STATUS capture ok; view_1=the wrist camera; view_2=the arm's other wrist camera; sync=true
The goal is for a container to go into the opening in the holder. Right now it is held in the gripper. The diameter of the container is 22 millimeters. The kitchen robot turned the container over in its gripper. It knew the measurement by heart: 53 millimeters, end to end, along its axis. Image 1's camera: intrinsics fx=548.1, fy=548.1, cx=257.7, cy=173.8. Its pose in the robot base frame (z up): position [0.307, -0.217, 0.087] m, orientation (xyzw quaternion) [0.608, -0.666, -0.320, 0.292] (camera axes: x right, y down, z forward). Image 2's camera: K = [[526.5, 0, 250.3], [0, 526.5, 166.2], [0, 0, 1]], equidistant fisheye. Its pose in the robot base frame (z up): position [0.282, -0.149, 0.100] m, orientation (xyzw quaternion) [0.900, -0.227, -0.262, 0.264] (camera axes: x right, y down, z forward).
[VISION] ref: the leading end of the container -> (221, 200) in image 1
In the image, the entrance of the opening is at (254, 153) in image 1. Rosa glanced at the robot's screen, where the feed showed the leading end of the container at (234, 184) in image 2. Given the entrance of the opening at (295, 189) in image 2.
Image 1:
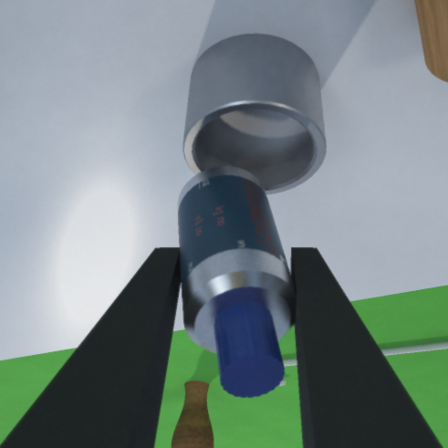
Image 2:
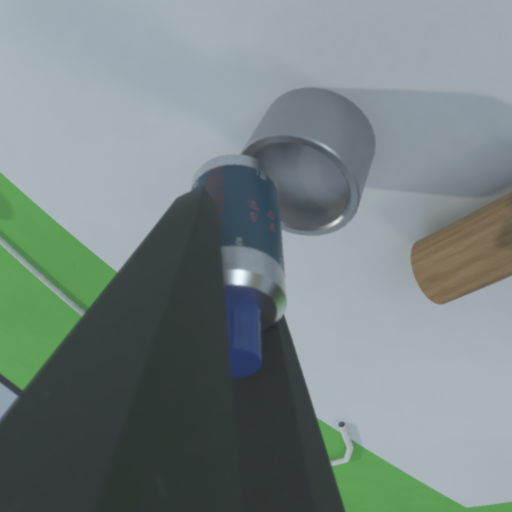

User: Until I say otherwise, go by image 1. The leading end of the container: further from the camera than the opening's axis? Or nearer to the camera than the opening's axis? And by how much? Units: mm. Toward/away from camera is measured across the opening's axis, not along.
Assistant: further, 12.9 mm
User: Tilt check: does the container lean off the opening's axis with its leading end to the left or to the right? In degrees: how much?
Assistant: left, 8 deg
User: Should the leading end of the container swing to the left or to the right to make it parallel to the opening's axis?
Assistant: right
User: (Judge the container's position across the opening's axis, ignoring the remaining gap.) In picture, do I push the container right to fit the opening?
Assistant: Yes
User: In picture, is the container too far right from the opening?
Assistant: No
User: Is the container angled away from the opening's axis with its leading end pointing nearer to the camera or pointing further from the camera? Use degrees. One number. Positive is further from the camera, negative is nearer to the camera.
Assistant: 20
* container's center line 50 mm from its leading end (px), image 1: (250, 363)
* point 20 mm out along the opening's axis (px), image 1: (254, 225)
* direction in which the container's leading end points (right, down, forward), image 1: [-0.15, -0.52, 0.84]
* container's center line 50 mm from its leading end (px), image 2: (232, 351)
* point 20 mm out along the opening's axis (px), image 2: (269, 243)
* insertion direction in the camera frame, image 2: [0.35, -0.59, 0.72]
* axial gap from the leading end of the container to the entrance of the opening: 4.3 mm
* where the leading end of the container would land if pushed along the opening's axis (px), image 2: (240, 174)
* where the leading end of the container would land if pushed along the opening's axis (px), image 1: (222, 186)
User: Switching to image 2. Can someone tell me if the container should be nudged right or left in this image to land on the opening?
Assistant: It should be nudged right.
